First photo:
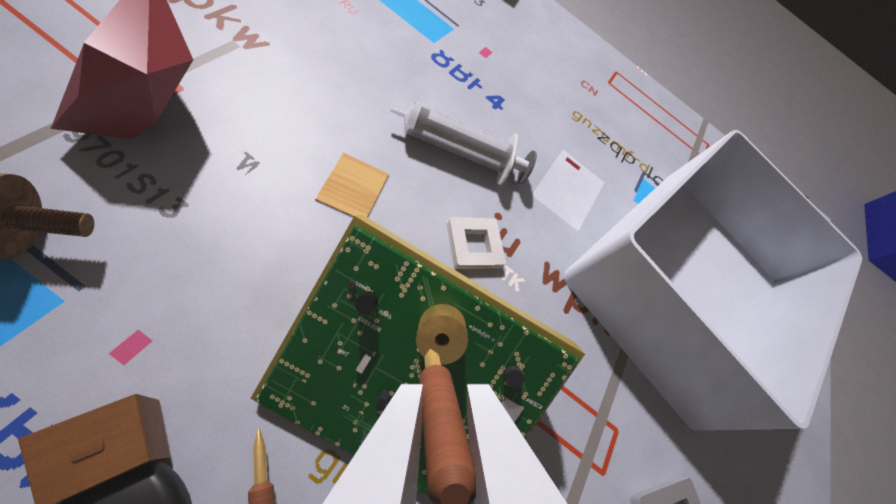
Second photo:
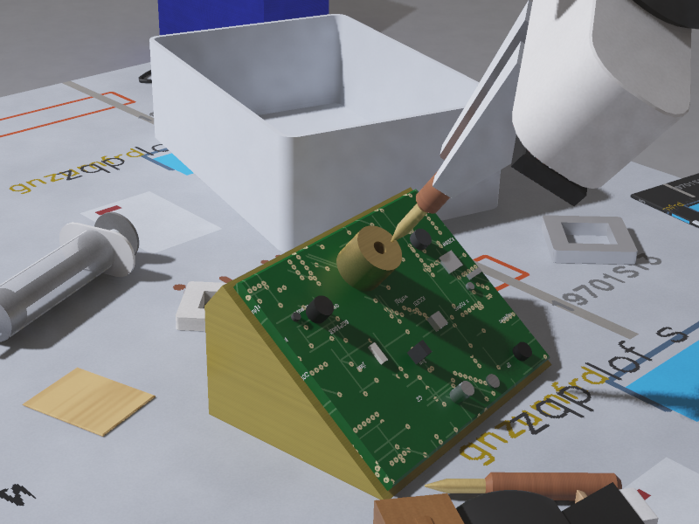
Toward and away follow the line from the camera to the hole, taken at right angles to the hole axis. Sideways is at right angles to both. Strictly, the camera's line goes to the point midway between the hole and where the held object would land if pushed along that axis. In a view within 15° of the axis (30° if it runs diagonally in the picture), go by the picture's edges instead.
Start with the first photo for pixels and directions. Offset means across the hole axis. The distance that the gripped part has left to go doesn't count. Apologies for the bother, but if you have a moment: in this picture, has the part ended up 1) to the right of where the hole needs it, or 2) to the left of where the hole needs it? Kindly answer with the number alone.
2
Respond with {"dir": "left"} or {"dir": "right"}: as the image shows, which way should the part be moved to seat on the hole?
{"dir": "right"}
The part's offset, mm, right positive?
-3.9 mm
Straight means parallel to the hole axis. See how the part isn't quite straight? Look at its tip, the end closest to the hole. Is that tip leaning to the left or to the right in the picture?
Left
